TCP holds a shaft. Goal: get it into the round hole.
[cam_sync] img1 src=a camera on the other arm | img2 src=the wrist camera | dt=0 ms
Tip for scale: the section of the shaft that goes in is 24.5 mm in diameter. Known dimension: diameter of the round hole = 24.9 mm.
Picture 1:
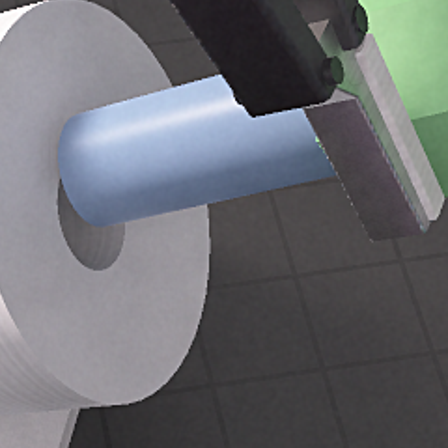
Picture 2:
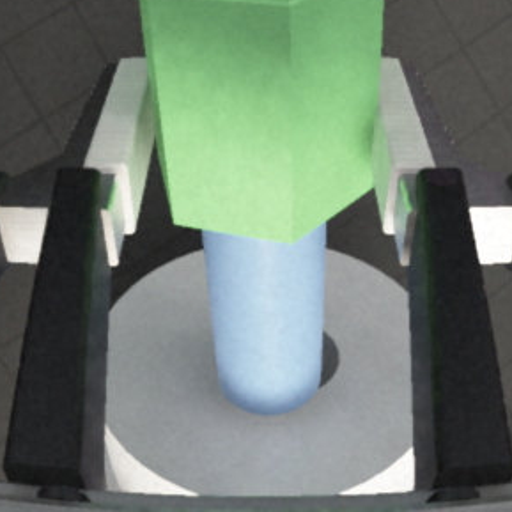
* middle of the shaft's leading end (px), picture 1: x=92, y=170
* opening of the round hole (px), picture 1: x=92, y=212
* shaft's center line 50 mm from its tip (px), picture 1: x=304, y=117
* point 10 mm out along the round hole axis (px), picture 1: x=131, y=205
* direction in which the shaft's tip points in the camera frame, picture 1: [-0.80, 0.17, 0.58]
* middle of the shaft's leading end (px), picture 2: x=269, y=374
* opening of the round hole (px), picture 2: x=289, y=356
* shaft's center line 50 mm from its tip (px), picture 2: x=263, y=216
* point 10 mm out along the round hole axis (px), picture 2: x=290, y=329
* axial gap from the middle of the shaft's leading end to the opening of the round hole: 0.0018 m
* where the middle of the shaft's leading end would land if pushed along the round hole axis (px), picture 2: x=269, y=378
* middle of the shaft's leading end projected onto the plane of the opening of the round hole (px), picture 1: x=85, y=171
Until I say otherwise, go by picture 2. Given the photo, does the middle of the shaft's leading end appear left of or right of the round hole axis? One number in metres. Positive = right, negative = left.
-0.0047
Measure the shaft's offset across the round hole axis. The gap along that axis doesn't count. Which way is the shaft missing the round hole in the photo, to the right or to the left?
It's missing it to the left.
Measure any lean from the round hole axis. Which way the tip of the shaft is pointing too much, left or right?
It points too much to the right.
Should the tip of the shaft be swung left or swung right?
It should be swung left.
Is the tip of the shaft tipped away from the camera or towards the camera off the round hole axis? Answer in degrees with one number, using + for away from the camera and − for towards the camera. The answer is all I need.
+2
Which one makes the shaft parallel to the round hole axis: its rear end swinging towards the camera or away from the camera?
away
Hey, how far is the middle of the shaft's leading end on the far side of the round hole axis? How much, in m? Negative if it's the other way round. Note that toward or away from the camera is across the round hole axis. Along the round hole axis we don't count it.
-0.0074
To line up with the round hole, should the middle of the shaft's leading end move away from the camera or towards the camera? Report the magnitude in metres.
away, 0.0074 m
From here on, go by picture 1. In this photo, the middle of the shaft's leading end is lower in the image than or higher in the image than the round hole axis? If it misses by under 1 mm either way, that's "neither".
higher
